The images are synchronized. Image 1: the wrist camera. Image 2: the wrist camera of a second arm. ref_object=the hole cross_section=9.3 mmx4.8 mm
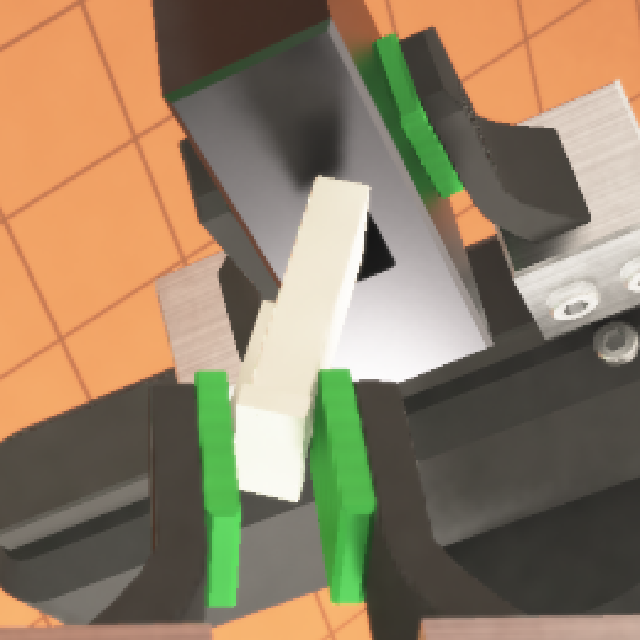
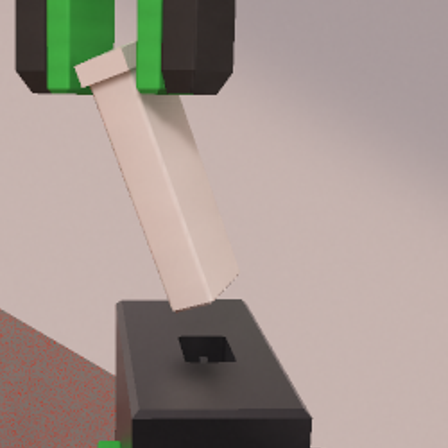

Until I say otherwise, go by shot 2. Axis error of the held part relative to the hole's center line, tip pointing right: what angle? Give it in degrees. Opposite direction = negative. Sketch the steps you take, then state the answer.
Tip at (207, 293)
20 mm back along its center line: (138, 99)
If it were straight, that would be at (214, 84)
The difference has a component of 75.8 px left
At about 10.61 px/mm, that's 75.8 / 10.61 = 7.1 mm
Its back end leans asin(7.1 / 20) = 21° that way, so its tip points right
Final answer: +21
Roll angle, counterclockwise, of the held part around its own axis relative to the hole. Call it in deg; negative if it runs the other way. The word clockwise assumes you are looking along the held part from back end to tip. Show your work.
Across its tip, its midline runs from (187, 298) to (227, 288)
Matched to the hole, that would run from (186, 301) to (229, 285)
So it's rolled about 27° clockwise
Final answer: -27
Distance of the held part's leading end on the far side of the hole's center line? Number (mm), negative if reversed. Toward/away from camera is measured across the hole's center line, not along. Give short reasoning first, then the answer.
Shot 2: tip at (207, 293), hole at (206, 348)
Shot 1: tip at (339, 217), hole at (353, 240)
Let g be the gap along the axis, d the offset away from shot 2's camera, and s the offset to the right in shot 2
s ≈ 0.0 mm
In shot 2 it looks 5.5 mm out along the axis: 0.96 g + 0.27 d = 5.5
In shot 1 it looks -2.1 mm out along the axis: 0.64 g - 0.76 d - 0.08 s = -2.1
Solving: g = 4.0 mm, d = 6.1 mm
Final answer: +6.1
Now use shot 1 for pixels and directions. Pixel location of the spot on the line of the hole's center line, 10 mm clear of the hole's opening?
(370, 316)
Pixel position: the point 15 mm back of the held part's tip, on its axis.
(298, 353)
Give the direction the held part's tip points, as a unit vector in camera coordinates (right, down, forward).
[0.28, -0.77, 0.57]
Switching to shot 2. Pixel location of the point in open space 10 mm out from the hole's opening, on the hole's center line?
(209, 245)
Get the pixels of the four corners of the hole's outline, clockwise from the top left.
(177, 336), (225, 336), (237, 362), (185, 362)
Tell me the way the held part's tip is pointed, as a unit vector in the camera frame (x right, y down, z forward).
[0.36, 0.88, 0.31]
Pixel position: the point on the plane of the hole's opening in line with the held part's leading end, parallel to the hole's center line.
(206, 332)
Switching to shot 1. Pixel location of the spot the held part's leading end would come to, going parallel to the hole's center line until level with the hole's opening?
(333, 187)
